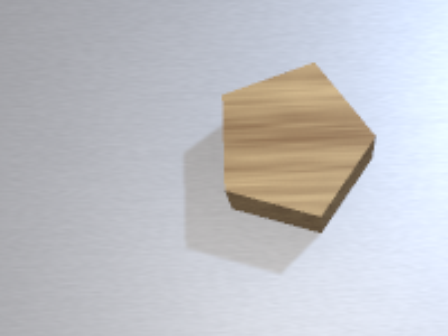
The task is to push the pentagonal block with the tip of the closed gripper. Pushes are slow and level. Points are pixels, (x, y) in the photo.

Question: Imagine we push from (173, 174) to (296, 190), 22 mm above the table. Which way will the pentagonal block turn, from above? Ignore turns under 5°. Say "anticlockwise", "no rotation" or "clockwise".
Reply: anticlockwise
